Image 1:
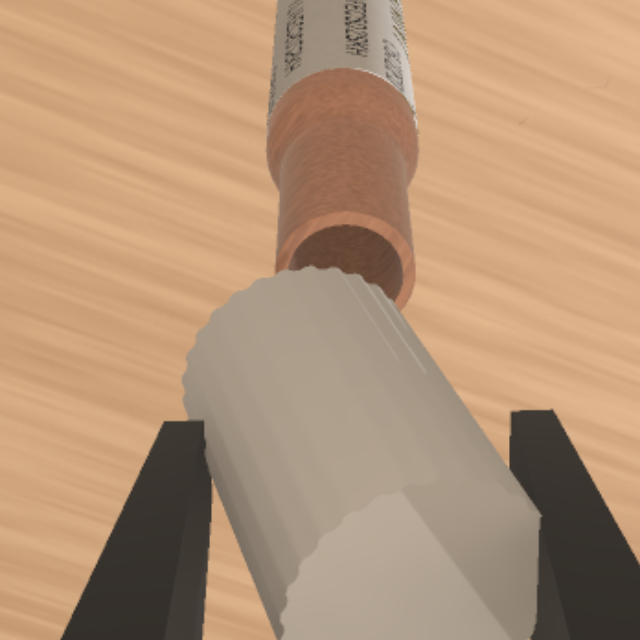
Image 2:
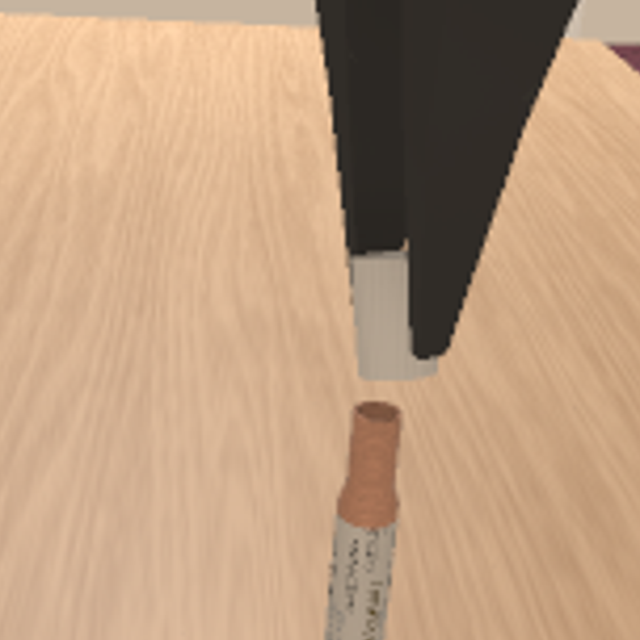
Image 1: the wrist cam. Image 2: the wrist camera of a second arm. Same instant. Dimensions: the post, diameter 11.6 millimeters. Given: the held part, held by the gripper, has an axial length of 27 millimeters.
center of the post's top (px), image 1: [345, 275]
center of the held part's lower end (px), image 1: [297, 371]
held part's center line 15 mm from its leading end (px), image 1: [359, 485]
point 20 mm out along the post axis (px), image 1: [348, 415]
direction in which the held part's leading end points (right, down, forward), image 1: [-0.29, -0.43, 0.86]
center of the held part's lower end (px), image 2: [397, 373]
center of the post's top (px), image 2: [377, 411]
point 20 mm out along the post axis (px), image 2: [385, 333]
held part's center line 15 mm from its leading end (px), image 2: [394, 308]
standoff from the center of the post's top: 11.3 mm
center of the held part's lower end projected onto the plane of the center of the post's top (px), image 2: [393, 417]
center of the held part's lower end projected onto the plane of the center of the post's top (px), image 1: [299, 296]
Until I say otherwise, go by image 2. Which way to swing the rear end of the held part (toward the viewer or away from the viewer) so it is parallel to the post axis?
toward
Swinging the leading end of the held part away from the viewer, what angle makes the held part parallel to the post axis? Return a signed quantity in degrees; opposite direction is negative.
+15
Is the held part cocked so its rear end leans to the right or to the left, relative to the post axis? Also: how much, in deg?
9° left
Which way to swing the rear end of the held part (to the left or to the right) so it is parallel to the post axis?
right
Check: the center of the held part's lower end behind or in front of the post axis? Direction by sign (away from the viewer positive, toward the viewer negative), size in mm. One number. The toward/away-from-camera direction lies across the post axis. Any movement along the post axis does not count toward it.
-2.2
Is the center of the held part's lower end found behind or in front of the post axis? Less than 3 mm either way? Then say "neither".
neither
